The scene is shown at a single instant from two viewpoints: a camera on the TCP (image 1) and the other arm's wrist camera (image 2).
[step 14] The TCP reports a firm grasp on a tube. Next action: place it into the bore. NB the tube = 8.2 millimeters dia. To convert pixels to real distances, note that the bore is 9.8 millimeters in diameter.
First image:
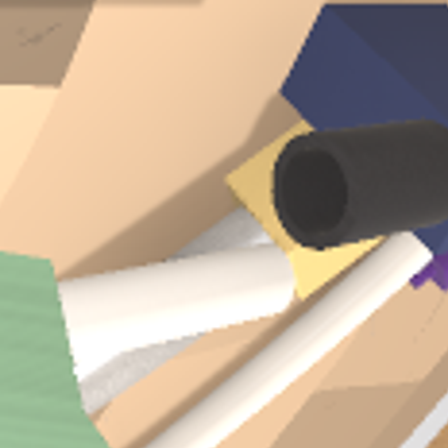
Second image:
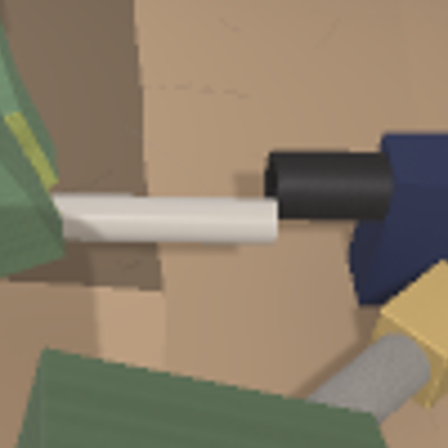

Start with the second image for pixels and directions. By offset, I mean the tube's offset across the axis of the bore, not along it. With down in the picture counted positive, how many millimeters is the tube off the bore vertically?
6.7 mm

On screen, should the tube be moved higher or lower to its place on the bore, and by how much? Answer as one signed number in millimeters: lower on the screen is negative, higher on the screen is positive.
+6.7 mm

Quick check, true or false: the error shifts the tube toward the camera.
True
